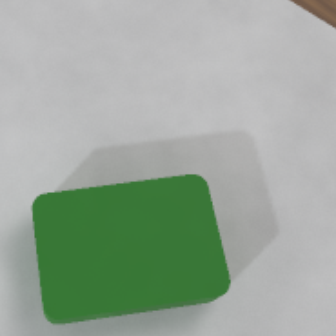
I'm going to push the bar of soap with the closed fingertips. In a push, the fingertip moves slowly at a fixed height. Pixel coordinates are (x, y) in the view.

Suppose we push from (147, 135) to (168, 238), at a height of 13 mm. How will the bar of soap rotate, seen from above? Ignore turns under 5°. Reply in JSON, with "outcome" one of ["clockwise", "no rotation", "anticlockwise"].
{"outcome": "clockwise"}

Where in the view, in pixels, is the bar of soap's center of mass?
(126, 248)

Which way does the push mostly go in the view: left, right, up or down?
down
